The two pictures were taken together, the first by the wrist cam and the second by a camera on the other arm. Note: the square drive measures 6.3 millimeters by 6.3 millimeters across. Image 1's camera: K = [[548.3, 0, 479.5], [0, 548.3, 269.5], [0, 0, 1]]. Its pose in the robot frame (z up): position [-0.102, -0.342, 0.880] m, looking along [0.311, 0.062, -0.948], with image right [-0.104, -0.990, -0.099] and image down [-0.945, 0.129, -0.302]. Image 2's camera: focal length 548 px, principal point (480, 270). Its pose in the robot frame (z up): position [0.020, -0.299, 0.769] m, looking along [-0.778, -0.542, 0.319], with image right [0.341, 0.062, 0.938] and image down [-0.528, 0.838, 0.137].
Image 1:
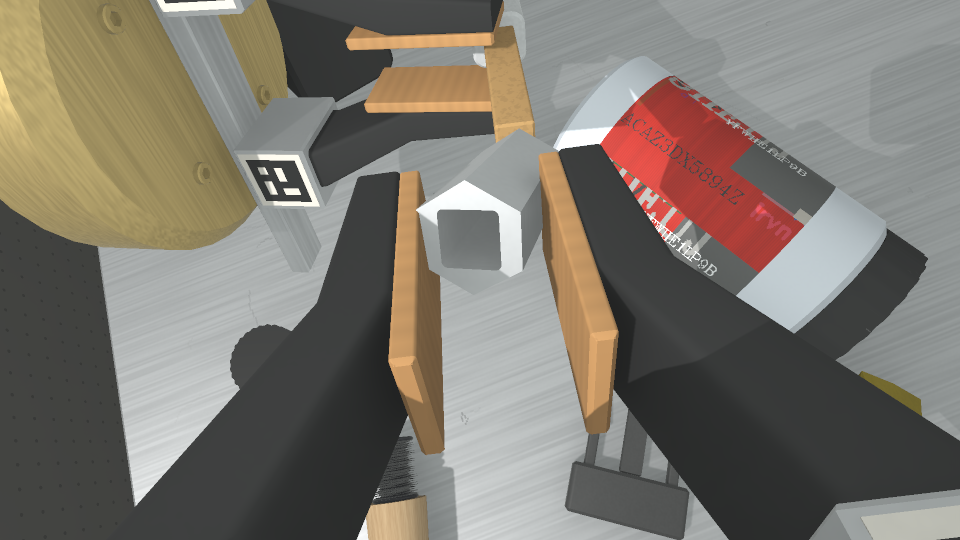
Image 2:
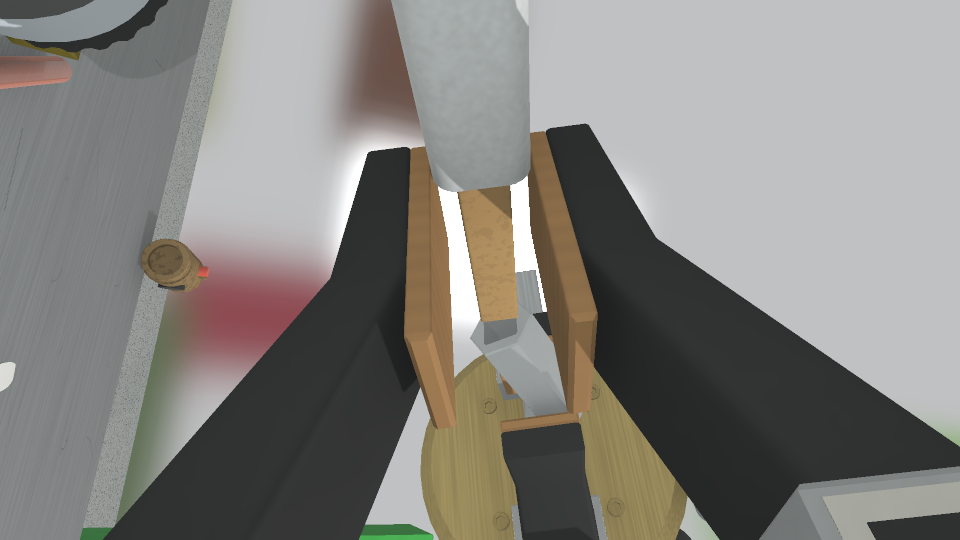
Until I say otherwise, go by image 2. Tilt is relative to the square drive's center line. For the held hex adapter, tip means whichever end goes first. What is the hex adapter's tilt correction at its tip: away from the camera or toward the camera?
The tip needs 17° toward the camera.
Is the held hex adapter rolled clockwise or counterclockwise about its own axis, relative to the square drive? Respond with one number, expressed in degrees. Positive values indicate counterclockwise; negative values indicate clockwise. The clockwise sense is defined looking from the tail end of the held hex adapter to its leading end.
0
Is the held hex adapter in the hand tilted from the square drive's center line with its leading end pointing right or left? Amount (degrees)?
Left, 23°
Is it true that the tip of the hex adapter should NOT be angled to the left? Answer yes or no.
yes
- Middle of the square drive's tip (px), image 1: (515, 141)
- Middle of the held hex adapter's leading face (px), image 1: (521, 171)
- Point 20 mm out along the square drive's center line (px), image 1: (530, 225)
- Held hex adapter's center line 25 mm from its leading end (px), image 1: (477, 229)
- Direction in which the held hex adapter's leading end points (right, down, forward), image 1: [0.26, -0.41, 0.87]
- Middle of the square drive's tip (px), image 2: (497, 304)
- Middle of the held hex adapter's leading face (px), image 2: (499, 325)
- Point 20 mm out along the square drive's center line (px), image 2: (503, 352)
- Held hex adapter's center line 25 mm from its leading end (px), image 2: (554, 396)
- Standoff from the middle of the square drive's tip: 8.0 mm
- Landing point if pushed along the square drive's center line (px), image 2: (497, 304)
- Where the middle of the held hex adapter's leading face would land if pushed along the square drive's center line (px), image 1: (515, 141)
